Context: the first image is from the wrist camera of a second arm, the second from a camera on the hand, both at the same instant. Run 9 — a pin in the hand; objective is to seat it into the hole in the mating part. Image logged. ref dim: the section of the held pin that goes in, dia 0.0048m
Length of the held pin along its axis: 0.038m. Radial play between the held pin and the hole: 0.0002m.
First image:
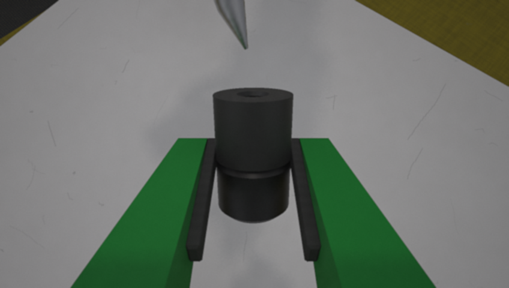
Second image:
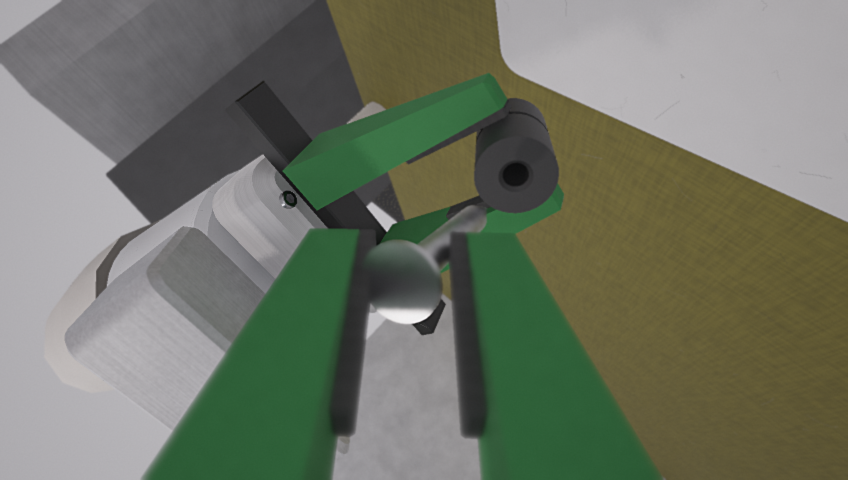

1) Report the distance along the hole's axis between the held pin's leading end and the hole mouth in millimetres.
9 mm
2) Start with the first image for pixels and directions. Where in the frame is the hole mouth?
(253,93)
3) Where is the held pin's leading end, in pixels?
(246,49)
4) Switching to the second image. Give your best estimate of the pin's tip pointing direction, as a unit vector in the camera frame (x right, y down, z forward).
[0.39, -0.31, 0.87]
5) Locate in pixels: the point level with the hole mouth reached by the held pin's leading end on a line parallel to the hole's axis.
(485,187)
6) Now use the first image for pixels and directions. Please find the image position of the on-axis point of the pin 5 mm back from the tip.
(236,20)
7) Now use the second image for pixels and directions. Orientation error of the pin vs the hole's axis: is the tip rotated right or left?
Right
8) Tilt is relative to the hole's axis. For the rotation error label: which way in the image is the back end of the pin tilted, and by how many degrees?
Left, 15°
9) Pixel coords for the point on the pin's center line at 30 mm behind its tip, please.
(423,261)
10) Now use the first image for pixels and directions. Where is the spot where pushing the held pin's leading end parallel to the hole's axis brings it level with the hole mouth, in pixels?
(247,100)
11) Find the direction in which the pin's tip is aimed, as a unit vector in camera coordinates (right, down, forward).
[0.34, 0.84, 0.43]
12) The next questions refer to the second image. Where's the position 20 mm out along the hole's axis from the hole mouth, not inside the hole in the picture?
(521,226)
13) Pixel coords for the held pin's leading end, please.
(484,208)
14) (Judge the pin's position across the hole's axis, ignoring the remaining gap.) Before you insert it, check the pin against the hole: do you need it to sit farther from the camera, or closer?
Closer
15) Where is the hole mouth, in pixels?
(515,176)
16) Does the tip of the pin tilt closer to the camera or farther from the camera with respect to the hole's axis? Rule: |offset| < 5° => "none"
Farther
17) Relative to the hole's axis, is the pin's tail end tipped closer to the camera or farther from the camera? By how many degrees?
Closer, 15°
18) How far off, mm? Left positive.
6 mm
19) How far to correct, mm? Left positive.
-6 mm
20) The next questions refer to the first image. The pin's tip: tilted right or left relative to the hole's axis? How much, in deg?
Right, 20°
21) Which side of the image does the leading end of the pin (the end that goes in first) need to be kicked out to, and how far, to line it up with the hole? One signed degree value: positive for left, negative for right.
20°
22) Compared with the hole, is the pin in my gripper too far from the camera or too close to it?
It's too close to the camera.
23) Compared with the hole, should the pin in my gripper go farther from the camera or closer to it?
It should go farther from the camera.
